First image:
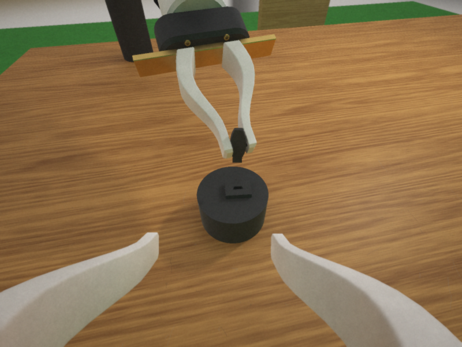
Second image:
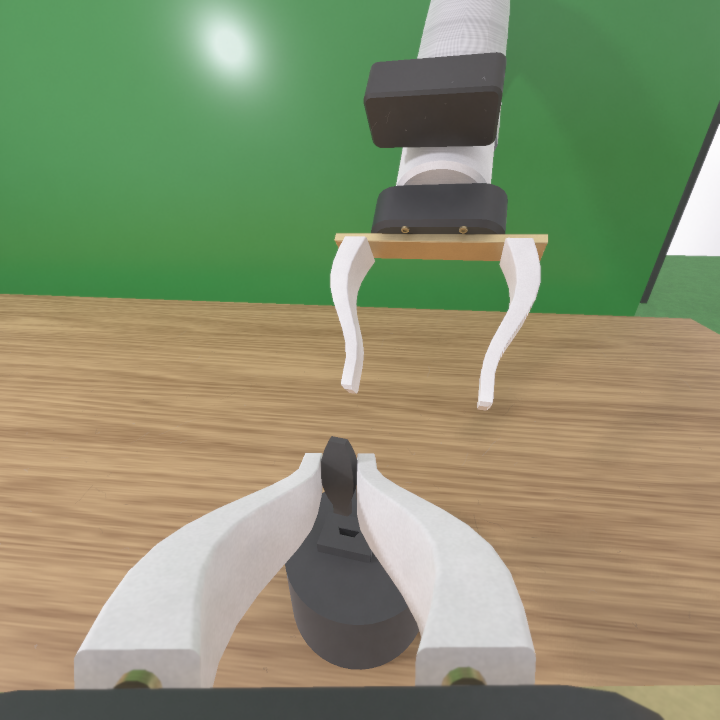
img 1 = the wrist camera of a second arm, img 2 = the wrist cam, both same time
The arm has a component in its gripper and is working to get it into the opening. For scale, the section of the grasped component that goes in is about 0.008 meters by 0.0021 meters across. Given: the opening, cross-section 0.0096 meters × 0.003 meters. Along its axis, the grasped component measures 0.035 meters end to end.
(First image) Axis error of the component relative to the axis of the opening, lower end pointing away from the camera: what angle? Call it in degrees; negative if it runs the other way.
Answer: 3
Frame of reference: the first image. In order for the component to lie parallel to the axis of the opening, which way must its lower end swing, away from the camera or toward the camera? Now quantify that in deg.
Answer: toward, 3°
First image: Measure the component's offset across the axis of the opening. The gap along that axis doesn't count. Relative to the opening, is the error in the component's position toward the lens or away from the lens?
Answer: Away from the lens
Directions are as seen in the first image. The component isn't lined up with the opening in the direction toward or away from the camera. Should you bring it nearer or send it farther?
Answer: Nearer
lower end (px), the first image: (237, 162)
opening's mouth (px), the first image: (237, 187)
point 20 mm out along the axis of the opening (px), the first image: (238, 172)
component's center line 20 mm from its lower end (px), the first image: (237, 144)
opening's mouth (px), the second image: (348, 532)
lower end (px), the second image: (341, 512)
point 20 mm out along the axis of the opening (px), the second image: (347, 501)
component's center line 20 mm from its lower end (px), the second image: (339, 473)
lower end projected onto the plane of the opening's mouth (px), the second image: (343, 550)
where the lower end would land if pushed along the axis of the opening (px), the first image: (236, 180)
